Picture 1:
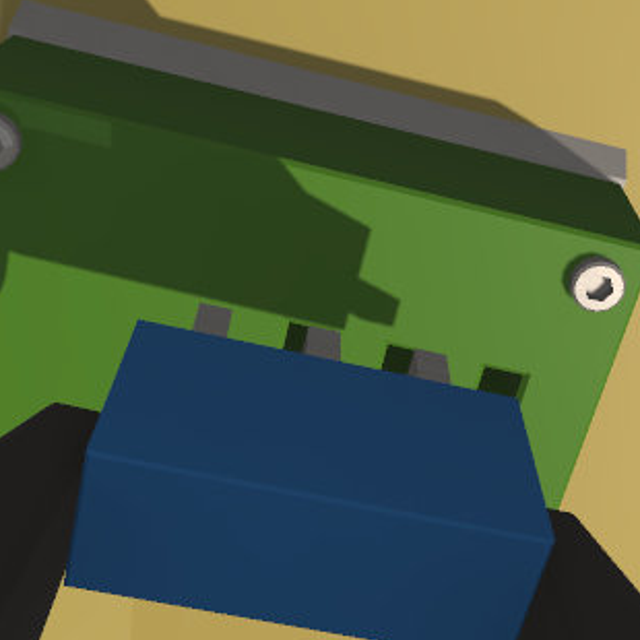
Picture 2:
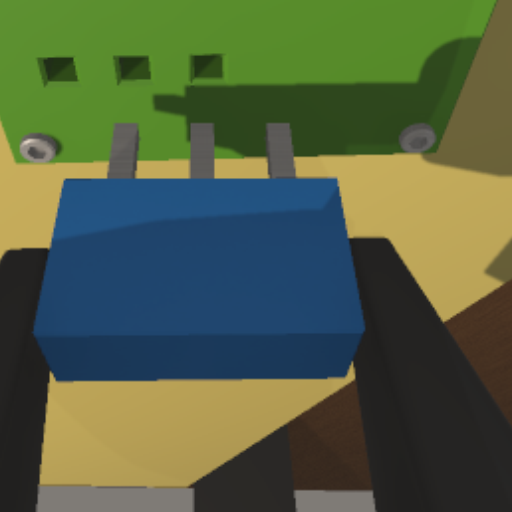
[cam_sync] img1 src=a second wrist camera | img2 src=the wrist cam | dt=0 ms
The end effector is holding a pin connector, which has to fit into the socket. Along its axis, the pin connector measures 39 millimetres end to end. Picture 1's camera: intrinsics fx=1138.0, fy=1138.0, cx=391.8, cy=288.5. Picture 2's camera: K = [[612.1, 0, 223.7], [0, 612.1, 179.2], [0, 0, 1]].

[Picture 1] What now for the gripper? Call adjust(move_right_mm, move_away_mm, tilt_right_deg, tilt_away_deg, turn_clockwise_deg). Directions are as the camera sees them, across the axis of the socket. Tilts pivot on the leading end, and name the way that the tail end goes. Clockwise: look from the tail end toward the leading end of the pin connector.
adjust(9.4, 7.3, -2, 0, 0)
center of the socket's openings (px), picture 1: [402, 368]
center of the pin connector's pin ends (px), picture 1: [321, 343]
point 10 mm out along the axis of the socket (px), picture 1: [403, 410]
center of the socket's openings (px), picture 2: [134, 71]
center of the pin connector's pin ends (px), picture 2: [202, 130]
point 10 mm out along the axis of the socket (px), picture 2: [131, 113]
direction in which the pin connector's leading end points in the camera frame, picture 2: [-0.02, -0.76, 0.65]
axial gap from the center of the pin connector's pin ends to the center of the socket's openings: 8.7 mm
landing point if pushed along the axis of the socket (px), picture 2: [201, 94]
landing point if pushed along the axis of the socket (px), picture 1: [325, 309]
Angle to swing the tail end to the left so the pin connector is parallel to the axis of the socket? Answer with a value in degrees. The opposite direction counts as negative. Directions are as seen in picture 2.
-2
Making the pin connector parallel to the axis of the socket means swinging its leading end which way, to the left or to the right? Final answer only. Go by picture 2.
left
